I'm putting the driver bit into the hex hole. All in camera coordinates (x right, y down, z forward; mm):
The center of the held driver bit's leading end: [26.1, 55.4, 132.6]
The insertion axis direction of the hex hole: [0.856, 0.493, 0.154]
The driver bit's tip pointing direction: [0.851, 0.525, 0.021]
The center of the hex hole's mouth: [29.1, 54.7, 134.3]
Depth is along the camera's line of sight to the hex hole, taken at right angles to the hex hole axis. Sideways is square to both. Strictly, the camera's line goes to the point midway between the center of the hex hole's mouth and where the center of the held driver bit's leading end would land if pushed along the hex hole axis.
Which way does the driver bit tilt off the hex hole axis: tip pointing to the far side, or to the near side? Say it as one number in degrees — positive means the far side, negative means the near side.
-7
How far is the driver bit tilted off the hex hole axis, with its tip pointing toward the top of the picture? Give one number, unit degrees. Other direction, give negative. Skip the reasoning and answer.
-4
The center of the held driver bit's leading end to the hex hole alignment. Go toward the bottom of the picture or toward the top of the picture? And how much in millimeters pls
up, 2 mm
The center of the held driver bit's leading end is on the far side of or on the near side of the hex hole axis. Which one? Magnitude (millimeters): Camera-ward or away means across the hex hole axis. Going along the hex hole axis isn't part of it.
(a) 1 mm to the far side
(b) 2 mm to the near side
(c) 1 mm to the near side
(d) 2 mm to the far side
c
